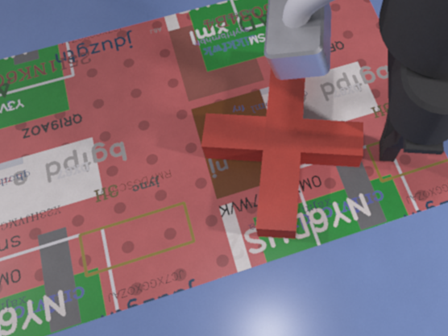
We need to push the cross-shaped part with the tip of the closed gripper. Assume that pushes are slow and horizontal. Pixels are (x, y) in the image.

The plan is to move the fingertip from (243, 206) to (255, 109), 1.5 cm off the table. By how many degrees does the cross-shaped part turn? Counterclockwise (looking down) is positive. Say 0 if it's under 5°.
-32
